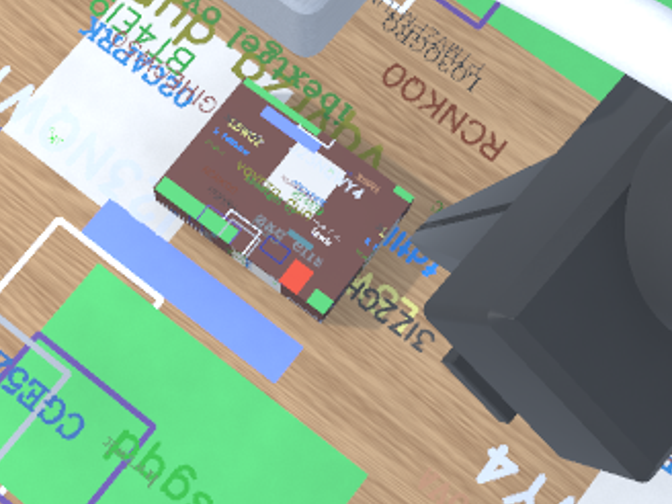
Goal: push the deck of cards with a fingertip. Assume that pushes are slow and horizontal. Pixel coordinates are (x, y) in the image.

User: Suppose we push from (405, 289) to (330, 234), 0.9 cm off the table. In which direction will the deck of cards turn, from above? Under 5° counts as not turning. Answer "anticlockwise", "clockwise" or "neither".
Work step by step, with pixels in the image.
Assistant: In the image, it goes mostly left.
The center of mass is at (283, 199).
The push's line passes through the center of mass.
Pushing left, through the center of mass, slides it with almost no turn.
Answer: neither
